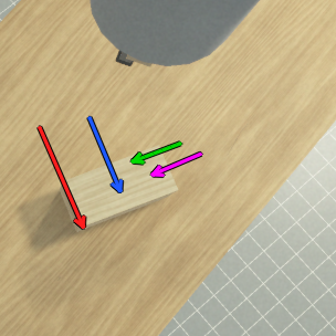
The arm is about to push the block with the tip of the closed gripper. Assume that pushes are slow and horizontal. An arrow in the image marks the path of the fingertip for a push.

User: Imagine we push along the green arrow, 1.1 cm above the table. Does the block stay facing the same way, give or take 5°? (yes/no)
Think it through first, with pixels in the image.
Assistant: The push goes from (180, 143) to (133, 161).
In the image, it goes mostly left.
The center of mass is at (116, 189).
The push's line passes above the center of mass.
Pushing left, above the center of mass, turns it counterclockwise.
Answer: no
